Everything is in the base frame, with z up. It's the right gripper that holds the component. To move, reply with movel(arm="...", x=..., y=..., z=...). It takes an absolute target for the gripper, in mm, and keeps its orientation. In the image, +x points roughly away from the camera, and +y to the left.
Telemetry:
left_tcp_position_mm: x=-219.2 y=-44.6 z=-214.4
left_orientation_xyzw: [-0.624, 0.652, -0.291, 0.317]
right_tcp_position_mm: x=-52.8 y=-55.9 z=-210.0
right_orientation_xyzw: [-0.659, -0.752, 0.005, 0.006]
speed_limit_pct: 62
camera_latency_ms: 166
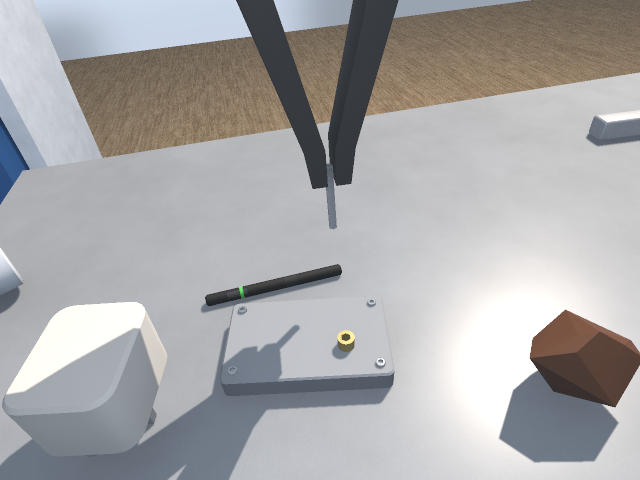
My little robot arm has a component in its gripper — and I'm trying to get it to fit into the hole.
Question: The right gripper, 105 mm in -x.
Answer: movel(arm="right", x=-157.8, y=-55.9, z=-210.0)
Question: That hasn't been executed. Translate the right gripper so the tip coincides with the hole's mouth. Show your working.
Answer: Now at x=-52.8 y=-55.9 z=-210.0
Move by x=-35.6 y=-2.5 z=-32.7
x: -52.8 - 35.6 = -88.4
y: -55.9 - 2.5 = -58.4
z: -210.0 - 32.7 = -242.7
Answer: movel(arm="right", x=-88.4, y=-58.4, z=-242.7)
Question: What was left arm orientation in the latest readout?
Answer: [-0.624, 0.652, -0.291, 0.317]
